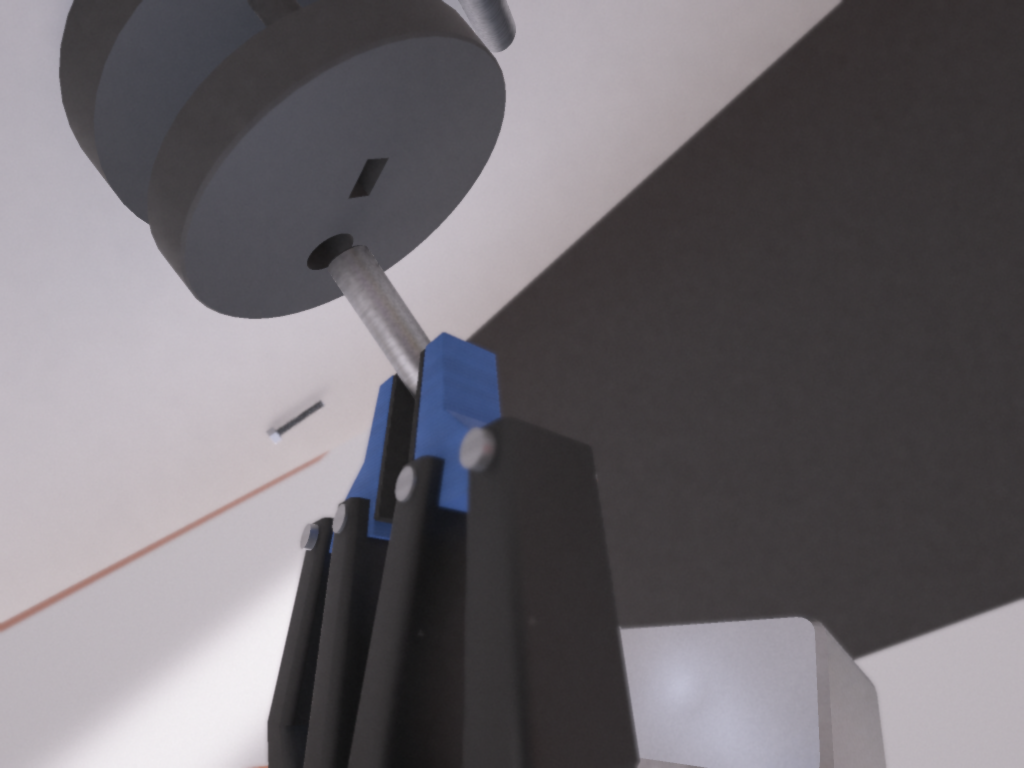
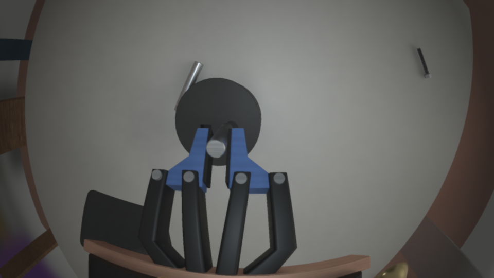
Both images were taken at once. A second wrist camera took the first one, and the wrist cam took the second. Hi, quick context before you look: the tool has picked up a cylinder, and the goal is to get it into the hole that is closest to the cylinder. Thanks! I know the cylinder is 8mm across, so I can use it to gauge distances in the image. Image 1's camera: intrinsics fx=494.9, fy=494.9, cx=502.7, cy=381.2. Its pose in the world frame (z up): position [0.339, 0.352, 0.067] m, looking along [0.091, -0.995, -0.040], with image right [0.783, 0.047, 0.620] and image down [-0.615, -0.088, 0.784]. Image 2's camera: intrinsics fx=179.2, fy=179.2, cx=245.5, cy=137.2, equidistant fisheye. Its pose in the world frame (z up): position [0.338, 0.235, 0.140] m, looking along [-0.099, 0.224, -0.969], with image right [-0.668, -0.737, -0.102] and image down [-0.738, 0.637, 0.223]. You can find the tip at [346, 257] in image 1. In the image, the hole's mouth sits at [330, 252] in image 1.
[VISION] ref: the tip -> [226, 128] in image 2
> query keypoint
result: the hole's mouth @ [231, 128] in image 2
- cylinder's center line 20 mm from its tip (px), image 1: [410, 352]
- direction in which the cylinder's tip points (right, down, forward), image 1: [-0.56, -0.83, -0.02]

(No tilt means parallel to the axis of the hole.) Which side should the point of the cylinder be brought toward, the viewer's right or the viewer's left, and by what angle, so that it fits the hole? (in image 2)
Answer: The viewer's right, 6°

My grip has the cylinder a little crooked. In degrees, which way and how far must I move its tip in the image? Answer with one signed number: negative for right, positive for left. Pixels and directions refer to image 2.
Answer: -6°

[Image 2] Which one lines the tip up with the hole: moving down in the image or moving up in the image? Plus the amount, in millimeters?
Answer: down, 0.1 mm

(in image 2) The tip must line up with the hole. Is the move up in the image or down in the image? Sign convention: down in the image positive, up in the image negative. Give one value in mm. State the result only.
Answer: 0.1
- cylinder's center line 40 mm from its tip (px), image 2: [216, 146]
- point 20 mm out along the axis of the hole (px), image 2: [224, 134]
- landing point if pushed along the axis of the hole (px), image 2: [227, 128]
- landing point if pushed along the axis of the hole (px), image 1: [335, 243]

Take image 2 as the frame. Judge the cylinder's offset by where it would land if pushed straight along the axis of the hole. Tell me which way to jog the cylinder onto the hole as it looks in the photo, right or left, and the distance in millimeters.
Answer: Right, 2.4 millimeters

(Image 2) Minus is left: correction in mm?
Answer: 2.4 mm

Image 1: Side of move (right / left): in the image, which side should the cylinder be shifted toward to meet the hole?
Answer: Left

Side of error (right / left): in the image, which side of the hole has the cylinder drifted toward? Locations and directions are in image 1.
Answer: Right
